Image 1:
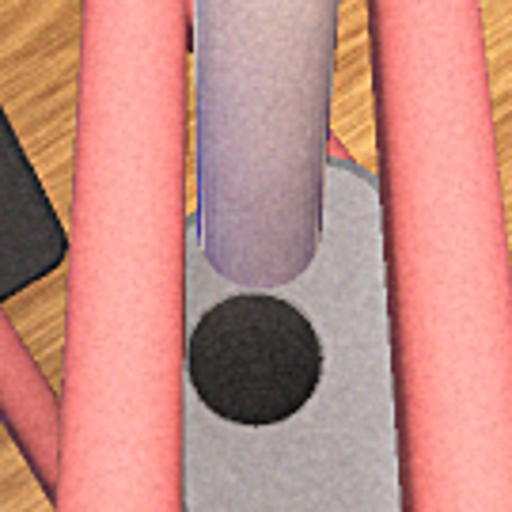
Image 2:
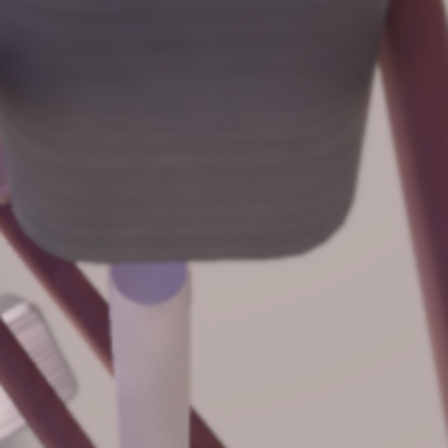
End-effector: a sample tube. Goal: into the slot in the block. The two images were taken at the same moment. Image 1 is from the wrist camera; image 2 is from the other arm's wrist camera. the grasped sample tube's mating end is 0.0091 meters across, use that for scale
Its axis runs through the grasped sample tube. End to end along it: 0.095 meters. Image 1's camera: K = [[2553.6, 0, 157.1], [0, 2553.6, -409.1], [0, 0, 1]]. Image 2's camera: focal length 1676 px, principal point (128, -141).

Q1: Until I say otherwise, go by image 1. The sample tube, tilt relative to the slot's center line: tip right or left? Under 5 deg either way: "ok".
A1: ok

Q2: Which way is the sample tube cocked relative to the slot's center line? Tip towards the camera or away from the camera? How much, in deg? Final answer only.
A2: 0 deg

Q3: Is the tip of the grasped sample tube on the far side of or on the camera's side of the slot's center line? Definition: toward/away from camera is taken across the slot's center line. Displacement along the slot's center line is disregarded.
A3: camera's side

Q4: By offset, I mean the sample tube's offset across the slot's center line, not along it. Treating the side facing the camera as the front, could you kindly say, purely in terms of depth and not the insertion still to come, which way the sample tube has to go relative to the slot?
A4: Toward the back

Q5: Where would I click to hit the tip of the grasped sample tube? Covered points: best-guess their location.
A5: (259, 233)

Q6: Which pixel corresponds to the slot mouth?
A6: (254, 357)

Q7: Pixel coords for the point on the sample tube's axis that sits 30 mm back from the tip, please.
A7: (264, 57)

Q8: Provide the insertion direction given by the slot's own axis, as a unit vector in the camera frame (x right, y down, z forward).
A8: [0.02, 0.58, 0.81]

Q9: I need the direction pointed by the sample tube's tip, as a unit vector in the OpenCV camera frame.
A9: [0.02, 0.58, 0.81]

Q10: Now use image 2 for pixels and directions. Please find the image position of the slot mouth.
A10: (149, 133)

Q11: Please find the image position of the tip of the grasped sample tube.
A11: (148, 269)

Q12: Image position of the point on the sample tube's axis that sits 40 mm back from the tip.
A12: (153, 414)

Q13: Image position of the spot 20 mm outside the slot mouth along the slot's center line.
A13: (152, 234)

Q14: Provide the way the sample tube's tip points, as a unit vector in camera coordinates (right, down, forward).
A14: [-0.02, -0.65, -0.76]

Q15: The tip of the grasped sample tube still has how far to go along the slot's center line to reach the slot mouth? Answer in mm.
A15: 29.5 mm

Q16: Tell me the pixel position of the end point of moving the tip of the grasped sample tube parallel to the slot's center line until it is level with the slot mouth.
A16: (144, 126)

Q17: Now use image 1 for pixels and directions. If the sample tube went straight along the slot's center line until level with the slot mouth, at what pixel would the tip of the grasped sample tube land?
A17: (254, 367)

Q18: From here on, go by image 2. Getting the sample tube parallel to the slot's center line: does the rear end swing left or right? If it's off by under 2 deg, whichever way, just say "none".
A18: none
